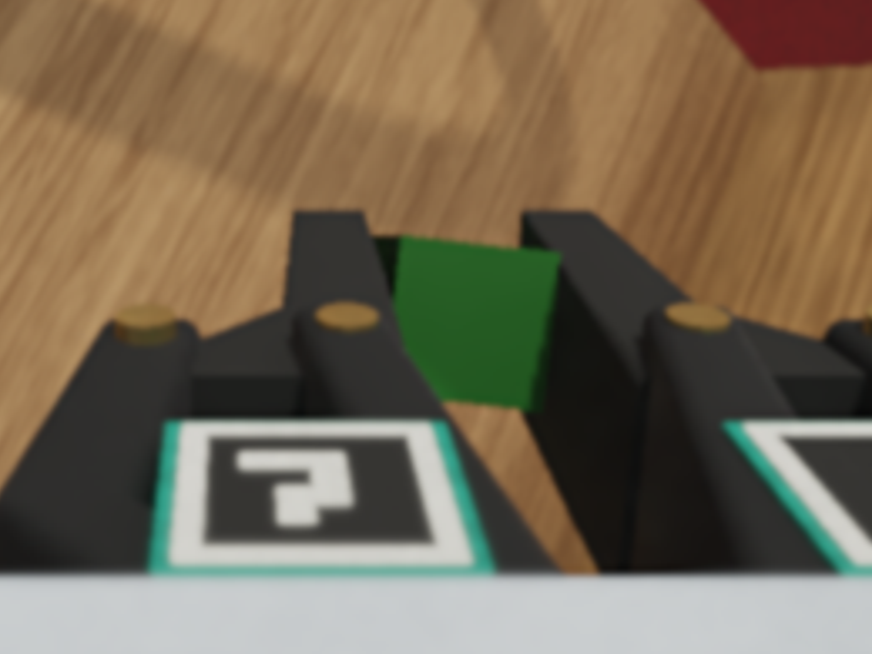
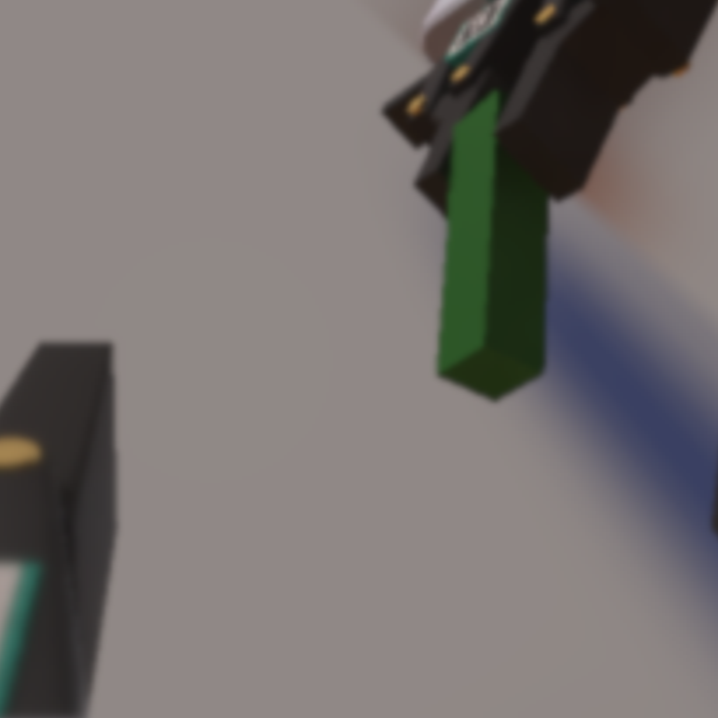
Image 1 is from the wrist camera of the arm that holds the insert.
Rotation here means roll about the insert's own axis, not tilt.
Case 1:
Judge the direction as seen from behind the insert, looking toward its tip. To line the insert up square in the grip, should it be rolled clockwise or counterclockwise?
counterclockwise
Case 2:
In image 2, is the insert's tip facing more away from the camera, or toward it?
toward
